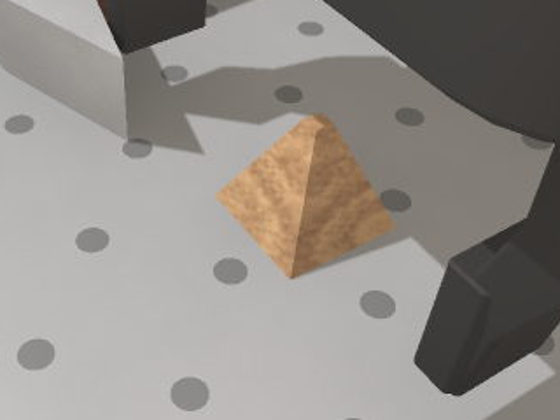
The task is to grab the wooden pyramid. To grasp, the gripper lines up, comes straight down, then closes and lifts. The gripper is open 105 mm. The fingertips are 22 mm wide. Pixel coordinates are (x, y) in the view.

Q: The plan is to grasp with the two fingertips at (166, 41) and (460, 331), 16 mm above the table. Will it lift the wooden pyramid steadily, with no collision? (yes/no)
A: yes
